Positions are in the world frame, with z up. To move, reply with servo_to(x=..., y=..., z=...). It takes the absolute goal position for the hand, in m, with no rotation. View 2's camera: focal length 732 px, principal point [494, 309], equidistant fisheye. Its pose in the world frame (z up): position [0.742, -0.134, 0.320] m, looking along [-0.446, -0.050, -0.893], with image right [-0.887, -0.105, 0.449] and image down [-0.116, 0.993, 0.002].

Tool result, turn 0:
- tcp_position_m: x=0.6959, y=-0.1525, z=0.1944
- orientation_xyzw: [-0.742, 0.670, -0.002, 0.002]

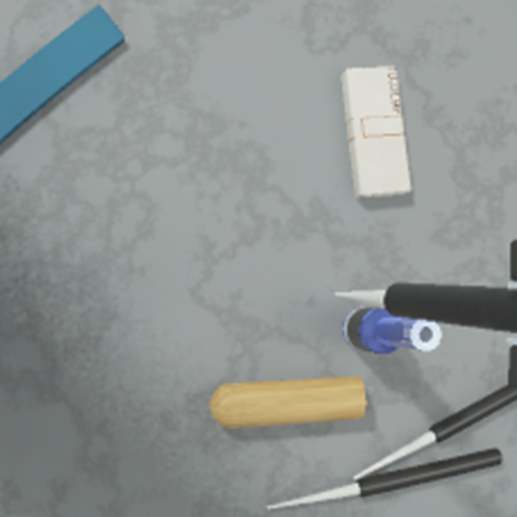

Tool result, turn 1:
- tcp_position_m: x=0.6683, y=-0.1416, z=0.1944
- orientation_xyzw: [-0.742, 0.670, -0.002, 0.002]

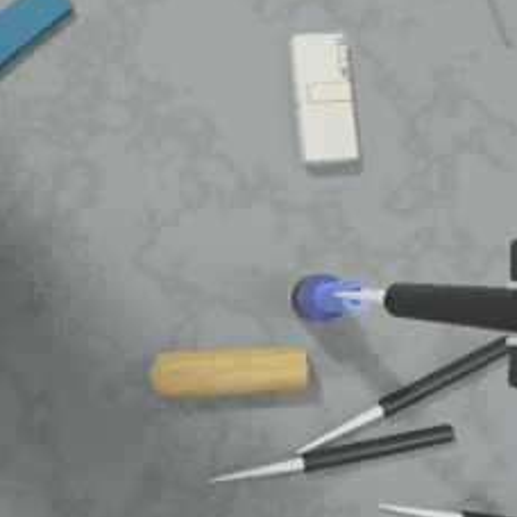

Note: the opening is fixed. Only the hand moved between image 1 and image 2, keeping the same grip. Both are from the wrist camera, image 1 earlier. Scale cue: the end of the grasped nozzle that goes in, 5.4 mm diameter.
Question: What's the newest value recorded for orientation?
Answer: [-0.742, 0.670, -0.002, 0.002]
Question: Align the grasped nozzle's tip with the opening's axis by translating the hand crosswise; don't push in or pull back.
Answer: servo_to(x=0.6563, y=-0.1429, z=0.1944)
